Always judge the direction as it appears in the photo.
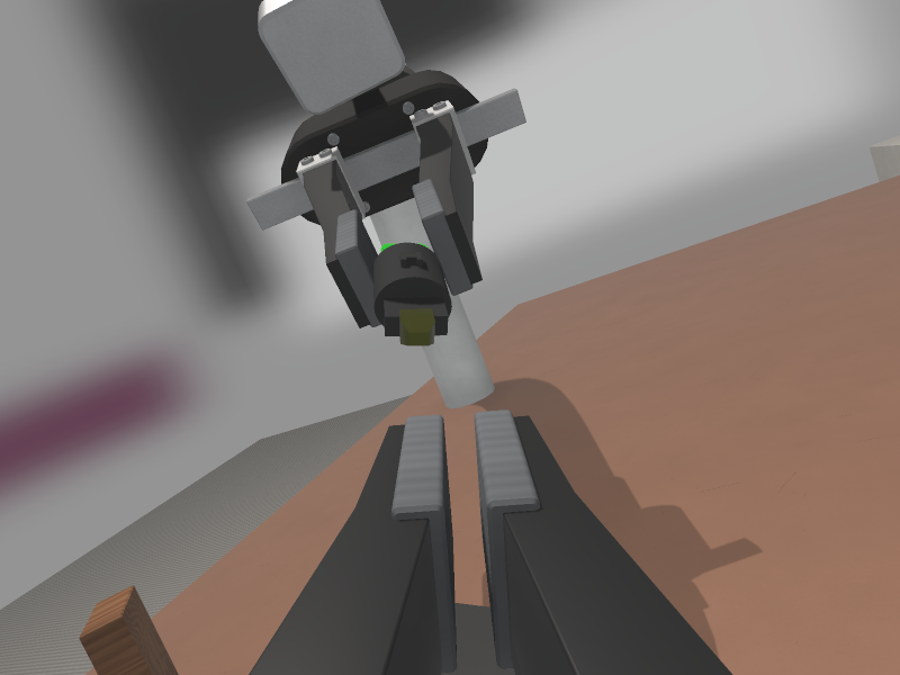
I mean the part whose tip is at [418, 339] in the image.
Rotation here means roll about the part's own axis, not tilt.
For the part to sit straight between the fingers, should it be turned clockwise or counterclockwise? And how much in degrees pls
23.1° counterclockwise
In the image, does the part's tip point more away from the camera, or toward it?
toward
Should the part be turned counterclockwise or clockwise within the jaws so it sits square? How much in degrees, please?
23.1° counterclockwise
